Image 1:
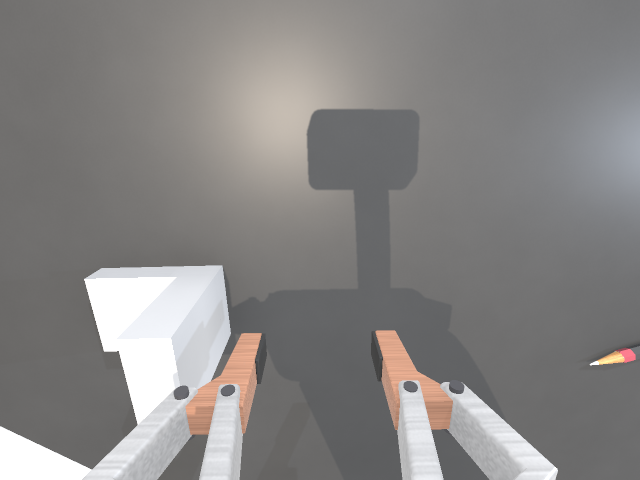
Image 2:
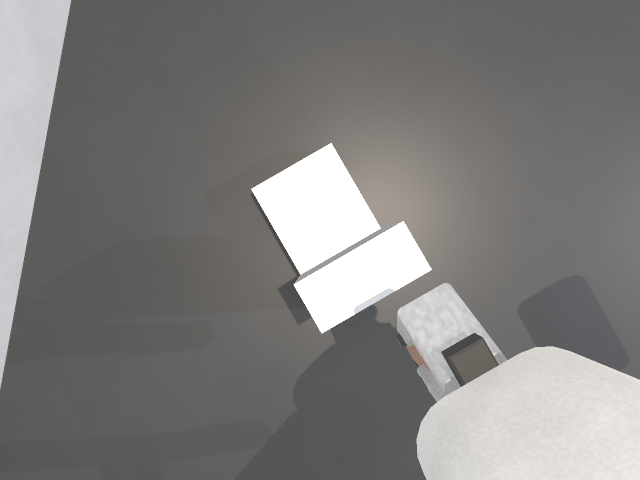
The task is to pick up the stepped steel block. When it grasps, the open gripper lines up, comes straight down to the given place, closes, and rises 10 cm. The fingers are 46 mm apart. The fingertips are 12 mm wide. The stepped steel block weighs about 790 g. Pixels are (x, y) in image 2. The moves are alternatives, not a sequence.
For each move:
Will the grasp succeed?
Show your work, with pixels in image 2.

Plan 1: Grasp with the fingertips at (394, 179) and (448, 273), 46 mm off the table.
Way in: clear.
Between the pads: nothing. They close 4 mm to the side of it.
Answer: No

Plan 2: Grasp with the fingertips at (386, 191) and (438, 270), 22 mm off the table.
Way in: clear.
Between the pads: nothing. They close 5 mm to the side of it.
Answer: No

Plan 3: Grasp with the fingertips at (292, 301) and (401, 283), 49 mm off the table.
Way in: a finger hits the stepped steel block at (412, 280).
Answer: No

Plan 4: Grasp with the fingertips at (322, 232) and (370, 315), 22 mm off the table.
Way in: clear.
The fingers overlap it by 48 mm from their tips.
Width at the pads: 20 mm
Once gripped, the pads press on it head-on.
Weight: about 790 g
Center of mass: (340, 249), 12 mm horizontally from the middle of where it's gripped
The pads can hold that.
Answer: Yes

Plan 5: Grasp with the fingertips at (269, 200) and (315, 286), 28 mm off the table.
Way in: a finger hits the stepped steel block at (329, 293).
Answer: No

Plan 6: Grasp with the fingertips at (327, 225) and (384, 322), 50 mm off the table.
Way in: clear.
The fingers overlap it by 20 mm from their tips.
Width at the pads: 20 mm
Once gripped, the pads press on it head-on.
Weight: about 790 g
Center of mass: (340, 249), 11 mm horizontally from the middle of where it's gripped
The pads can hold that.
Answer: Yes

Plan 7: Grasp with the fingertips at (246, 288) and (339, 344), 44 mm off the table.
Way in: clear.
The fingers overlap it by 26 mm from their tips.
They only catch its edge, so the first finger pushes it aside.
Answer: No

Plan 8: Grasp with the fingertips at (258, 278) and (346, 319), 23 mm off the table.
Way in: clear.
The fingers overlap it by 47 mm from their tips.
They meet a corner or a slope.
That's too steep for friction to hold.
Answer: No
